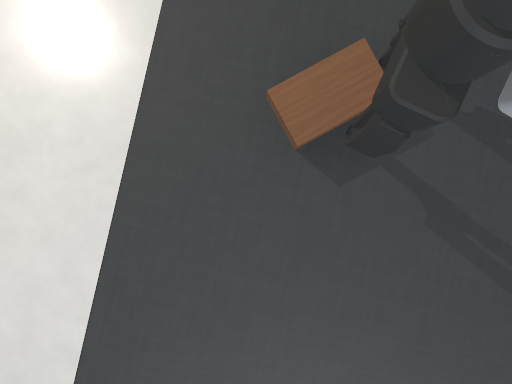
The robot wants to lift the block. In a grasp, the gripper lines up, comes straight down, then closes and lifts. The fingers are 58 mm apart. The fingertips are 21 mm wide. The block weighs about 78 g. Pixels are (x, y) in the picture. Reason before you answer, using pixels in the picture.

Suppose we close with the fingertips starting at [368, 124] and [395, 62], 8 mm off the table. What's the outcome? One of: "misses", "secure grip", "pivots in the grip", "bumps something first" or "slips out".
Way in: clear.
The fingers overlap it by 20 mm from their tips.
They meet a corner or a slope.
That's too steep for friction to hold.
Answer: slips out
